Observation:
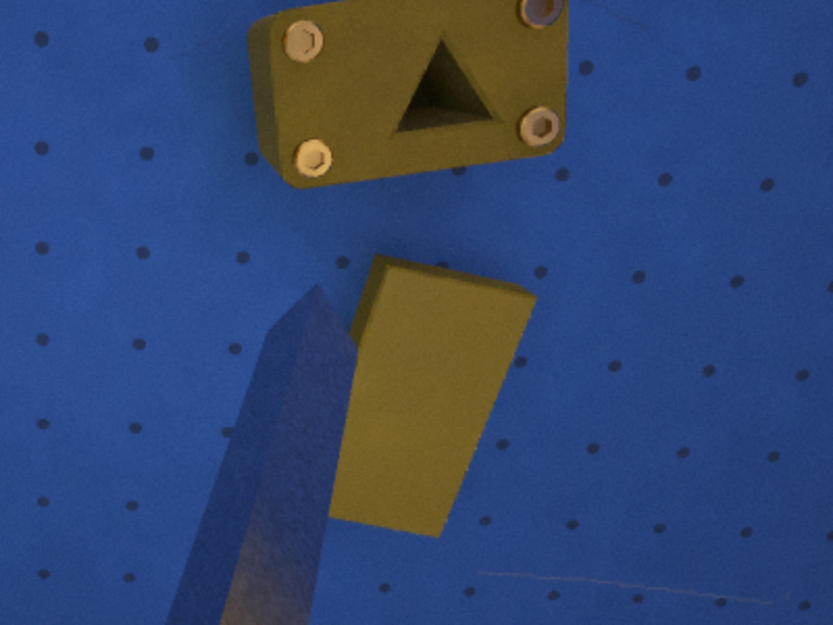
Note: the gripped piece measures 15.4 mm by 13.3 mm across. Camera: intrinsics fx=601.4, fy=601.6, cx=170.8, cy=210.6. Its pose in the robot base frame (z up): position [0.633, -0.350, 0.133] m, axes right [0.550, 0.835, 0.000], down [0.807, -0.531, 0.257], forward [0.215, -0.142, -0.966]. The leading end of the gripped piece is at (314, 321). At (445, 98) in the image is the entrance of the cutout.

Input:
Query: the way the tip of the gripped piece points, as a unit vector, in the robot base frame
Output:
[-0.08, 0.49, -0.87]
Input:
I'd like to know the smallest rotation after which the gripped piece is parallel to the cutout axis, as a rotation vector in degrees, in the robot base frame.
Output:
[-30, -5, 0]
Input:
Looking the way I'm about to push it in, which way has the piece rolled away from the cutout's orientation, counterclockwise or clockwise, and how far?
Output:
Clockwise, 8°.
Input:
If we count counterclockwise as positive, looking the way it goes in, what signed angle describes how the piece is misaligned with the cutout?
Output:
-8°
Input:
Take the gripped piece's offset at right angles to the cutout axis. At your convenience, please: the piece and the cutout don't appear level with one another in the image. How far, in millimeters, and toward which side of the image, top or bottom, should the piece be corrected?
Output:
Toward the top, 36 mm
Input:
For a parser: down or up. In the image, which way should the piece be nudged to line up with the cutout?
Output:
up
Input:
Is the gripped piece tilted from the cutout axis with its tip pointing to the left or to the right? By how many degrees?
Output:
21° right
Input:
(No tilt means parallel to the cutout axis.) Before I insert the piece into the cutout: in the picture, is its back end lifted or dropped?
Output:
Dropped
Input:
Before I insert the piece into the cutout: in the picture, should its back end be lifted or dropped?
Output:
Lifted
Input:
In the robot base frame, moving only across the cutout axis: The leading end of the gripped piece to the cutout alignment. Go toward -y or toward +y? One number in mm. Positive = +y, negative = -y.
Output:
39
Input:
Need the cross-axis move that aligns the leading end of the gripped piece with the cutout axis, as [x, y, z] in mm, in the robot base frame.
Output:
[-17.7, 38.6, 0.0]
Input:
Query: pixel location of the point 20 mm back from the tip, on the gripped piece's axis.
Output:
(287, 418)
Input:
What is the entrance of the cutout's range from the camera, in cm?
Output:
11.3 cm
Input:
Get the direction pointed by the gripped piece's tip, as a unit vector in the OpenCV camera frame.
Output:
[0.37, -0.55, 0.75]
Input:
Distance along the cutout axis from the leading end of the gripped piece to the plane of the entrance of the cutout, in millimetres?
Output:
11 mm
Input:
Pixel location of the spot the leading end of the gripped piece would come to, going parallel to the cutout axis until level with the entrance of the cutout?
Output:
(300, 295)
